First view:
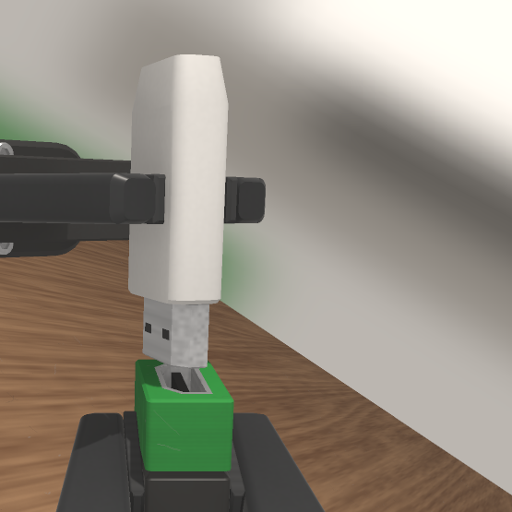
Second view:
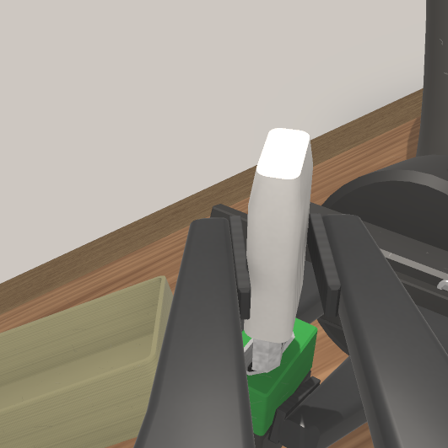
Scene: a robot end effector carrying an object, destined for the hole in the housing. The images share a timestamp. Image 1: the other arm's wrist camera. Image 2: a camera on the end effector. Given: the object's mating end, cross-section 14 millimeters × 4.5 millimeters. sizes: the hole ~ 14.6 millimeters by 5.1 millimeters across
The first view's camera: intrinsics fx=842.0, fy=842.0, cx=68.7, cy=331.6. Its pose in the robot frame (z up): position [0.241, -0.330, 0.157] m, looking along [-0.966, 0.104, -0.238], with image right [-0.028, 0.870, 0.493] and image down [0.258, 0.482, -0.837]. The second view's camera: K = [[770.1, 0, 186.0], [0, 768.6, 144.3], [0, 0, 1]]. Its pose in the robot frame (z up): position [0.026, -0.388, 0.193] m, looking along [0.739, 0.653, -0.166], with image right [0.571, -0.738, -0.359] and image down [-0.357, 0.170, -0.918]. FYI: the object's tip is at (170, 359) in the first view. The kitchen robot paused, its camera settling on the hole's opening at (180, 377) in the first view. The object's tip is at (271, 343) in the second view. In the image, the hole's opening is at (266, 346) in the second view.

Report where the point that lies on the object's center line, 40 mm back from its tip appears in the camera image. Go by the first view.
(178, 71)
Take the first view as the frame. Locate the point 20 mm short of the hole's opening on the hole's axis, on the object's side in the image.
(185, 237)
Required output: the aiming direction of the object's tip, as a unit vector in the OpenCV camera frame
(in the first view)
[-0.01, 0.99, 0.16]
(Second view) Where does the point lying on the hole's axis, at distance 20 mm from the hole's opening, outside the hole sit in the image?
(276, 259)
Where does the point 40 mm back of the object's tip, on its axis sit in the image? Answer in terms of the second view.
(283, 158)
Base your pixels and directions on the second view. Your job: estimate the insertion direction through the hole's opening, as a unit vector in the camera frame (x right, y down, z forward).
[-0.03, 0.87, 0.49]
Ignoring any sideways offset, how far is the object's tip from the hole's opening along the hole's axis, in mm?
2 mm
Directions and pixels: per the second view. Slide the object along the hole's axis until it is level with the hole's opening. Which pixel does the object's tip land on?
(270, 353)
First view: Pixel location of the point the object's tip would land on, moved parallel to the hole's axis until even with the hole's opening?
(170, 375)
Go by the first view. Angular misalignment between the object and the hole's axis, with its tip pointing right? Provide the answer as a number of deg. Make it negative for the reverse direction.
0
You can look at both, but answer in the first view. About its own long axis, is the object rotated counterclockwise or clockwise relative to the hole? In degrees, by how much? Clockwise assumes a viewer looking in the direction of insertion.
counterclockwise, 18°
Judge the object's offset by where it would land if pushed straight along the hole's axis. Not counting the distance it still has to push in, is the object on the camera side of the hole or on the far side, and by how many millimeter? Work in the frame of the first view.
On the far side, 1 mm.
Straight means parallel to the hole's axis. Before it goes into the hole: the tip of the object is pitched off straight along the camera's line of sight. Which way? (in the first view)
Toward the lens
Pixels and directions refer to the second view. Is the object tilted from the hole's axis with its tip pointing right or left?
right
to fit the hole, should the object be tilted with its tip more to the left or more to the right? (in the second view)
left
